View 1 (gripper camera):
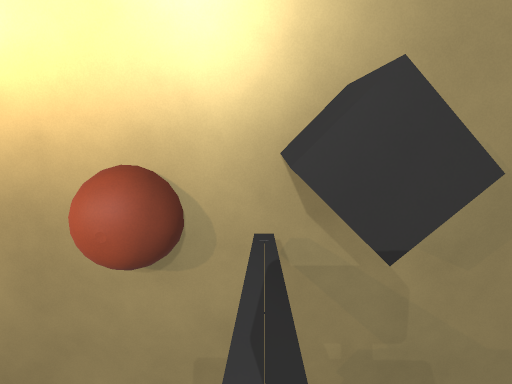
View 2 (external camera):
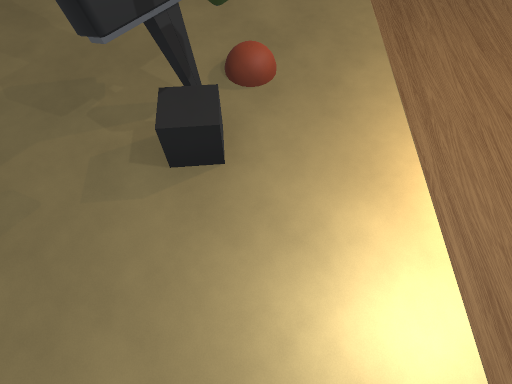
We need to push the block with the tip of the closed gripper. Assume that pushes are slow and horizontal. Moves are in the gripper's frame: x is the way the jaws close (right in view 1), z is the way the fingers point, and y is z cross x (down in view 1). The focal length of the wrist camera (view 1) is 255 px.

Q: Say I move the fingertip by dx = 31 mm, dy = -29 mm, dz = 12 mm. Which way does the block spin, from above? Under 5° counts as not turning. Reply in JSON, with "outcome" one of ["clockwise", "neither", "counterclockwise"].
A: {"outcome": "neither"}

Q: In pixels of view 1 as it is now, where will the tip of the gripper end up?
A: (330, 178)

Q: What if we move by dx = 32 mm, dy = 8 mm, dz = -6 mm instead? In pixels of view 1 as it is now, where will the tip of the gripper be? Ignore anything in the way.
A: (330, 262)

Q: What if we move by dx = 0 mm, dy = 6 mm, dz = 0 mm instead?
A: (264, 249)
